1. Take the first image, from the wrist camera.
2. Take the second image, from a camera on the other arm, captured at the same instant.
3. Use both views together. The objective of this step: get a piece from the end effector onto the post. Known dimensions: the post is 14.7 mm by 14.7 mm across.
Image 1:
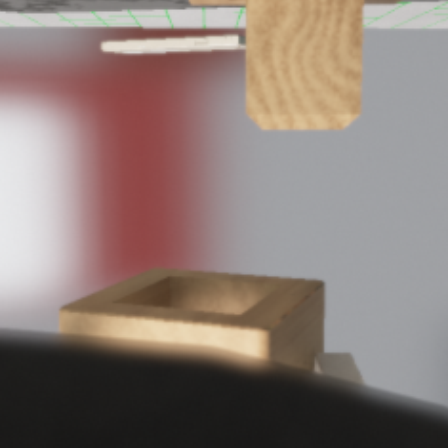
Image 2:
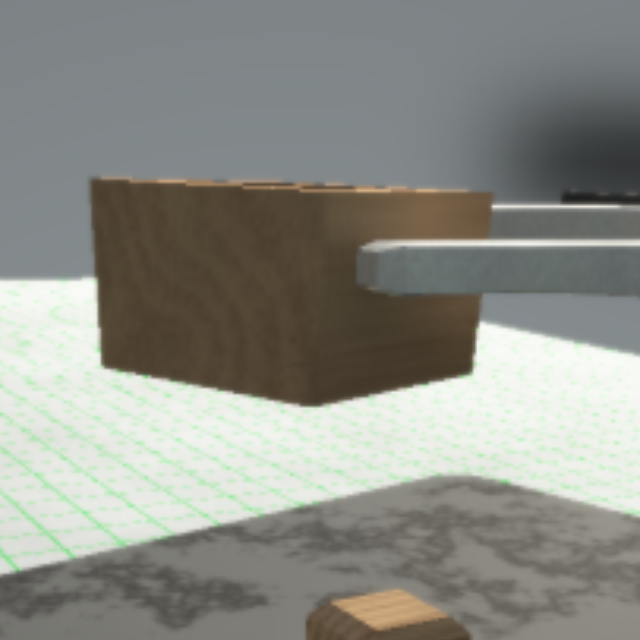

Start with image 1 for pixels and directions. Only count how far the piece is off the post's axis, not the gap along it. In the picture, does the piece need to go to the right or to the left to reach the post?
It needs to go to the right.
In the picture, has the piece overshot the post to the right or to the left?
It has overshot to the left.
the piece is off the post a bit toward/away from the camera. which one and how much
away, 6.5 mm
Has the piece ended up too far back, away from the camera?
Yes
